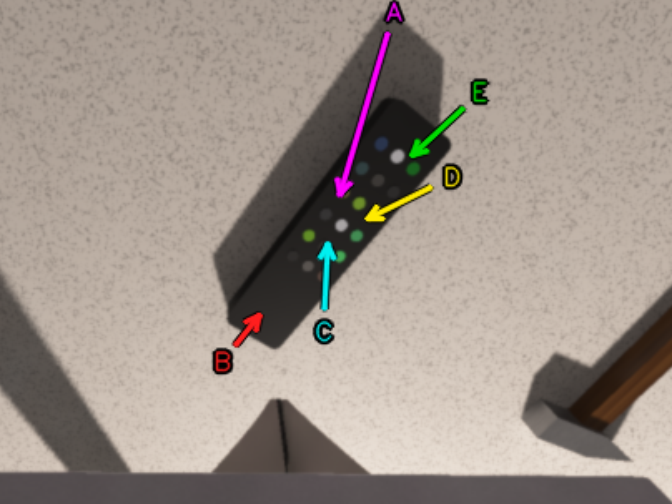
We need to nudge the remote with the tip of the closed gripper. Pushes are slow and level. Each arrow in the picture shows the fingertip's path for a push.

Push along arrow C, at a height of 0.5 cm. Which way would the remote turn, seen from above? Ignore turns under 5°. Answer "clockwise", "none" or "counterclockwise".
clockwise
